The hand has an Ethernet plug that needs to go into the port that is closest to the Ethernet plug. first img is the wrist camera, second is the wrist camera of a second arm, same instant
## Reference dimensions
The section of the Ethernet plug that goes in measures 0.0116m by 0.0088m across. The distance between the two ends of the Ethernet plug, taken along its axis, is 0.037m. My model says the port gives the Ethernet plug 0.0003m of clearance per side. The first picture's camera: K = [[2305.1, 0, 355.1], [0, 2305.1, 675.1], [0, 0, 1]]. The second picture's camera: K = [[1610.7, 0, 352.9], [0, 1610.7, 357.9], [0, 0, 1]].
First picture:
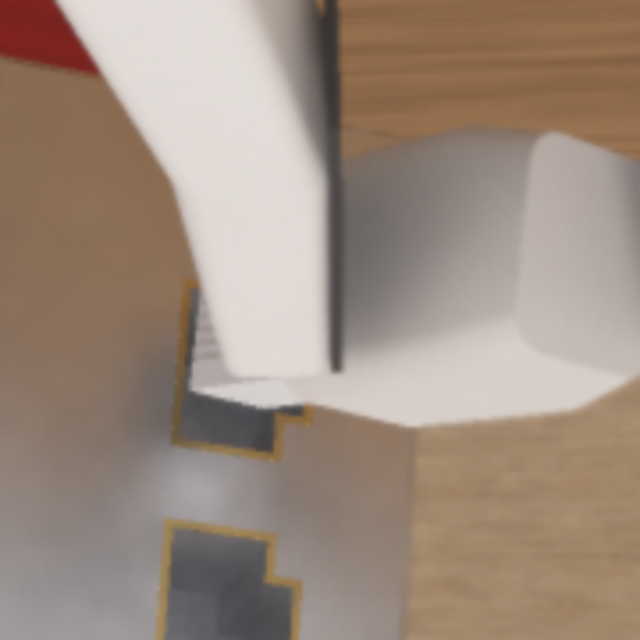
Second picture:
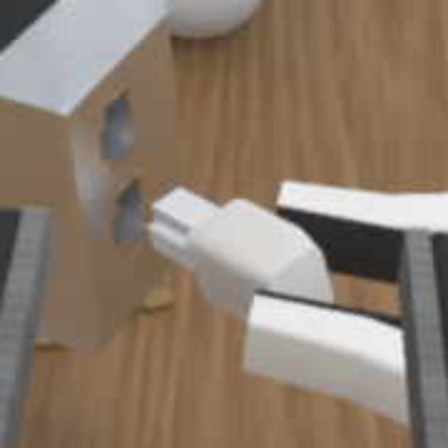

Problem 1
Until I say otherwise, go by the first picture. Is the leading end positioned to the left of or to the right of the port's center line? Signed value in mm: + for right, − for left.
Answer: -1.9
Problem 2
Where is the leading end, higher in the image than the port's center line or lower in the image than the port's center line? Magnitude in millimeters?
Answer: Higher, 0.6 mm
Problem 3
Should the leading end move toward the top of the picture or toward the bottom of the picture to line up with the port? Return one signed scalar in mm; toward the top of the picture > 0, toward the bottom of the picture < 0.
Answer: -0.6
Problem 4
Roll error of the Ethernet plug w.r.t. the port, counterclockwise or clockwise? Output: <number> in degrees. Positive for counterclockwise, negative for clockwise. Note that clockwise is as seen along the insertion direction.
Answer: 3
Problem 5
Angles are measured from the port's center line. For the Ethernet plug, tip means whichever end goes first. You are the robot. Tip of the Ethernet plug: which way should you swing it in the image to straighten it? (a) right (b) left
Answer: a
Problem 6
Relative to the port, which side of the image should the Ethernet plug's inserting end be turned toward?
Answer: Right
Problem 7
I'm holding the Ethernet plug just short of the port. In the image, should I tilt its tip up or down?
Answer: Down
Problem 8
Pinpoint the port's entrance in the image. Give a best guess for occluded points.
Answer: (232, 370)
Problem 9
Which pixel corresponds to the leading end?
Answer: (233, 320)
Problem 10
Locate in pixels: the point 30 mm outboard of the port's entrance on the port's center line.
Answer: (348, 199)
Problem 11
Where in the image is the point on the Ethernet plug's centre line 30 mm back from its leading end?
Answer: (515, 271)
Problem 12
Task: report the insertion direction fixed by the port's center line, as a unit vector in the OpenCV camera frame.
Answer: [-0.30, 0.24, 0.92]
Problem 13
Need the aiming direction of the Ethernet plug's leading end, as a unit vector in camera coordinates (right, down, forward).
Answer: [-0.62, -0.02, 0.78]
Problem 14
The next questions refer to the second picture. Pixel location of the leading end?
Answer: (173, 222)
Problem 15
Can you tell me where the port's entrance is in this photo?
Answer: (130, 214)
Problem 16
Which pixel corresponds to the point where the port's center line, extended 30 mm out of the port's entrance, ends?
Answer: (277, 259)
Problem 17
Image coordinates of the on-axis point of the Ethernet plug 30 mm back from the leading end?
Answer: (276, 278)
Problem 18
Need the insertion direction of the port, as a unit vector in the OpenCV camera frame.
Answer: [-0.91, -0.29, 0.30]
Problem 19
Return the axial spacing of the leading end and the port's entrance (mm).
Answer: 7.9 mm
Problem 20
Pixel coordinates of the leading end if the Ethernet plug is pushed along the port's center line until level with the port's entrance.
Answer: (136, 210)
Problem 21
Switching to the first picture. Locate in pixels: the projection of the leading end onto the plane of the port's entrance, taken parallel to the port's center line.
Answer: (208, 360)
